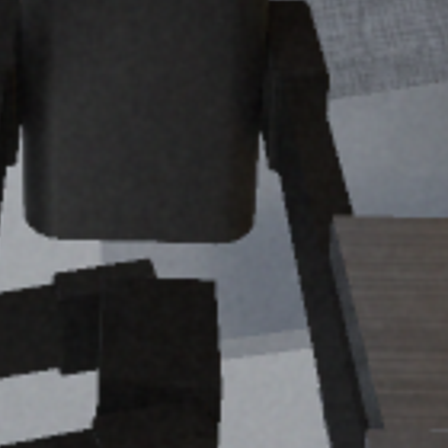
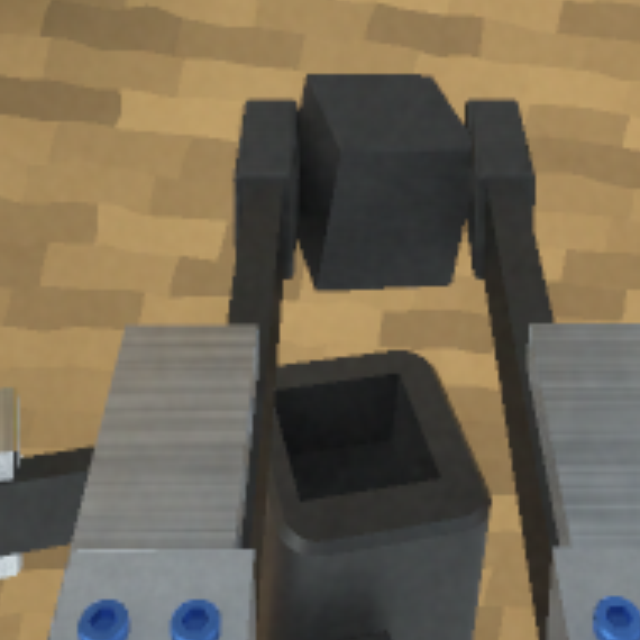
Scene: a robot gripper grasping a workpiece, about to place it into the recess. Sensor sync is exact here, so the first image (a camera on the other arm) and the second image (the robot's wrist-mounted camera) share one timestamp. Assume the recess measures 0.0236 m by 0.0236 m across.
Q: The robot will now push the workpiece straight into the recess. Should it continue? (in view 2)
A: No. Tilt the workpiece's back end 5° left, pivoting on its leading end. Shift the workpiece 1.2 mm right and 3.3 mm toward the camera. Then guide it straight in.
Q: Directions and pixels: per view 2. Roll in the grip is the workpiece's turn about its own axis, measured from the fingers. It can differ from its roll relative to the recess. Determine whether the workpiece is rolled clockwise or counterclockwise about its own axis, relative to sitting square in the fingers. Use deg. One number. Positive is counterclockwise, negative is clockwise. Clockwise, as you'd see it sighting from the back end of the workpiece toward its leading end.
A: 16
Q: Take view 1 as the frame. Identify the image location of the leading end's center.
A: (159, 326)
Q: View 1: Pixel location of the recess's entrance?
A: (144, 178)
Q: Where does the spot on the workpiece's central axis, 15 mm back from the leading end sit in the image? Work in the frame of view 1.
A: (157, 381)
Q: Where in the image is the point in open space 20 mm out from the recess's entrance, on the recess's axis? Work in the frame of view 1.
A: (142, 266)
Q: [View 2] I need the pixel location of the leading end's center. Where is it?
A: (364, 245)
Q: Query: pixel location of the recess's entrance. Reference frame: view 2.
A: (352, 432)
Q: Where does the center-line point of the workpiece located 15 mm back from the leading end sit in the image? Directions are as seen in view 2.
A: (379, 165)
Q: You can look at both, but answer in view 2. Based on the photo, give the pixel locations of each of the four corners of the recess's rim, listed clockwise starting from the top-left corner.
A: (270, 390), (399, 373), (441, 478), (299, 501)
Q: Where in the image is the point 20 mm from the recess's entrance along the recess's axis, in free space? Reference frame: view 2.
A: (362, 332)
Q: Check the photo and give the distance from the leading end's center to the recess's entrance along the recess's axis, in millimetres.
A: 34.1 mm
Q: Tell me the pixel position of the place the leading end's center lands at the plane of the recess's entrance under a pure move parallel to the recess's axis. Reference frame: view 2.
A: (347, 417)
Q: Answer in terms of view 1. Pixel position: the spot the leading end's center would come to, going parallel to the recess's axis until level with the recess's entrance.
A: (163, 178)
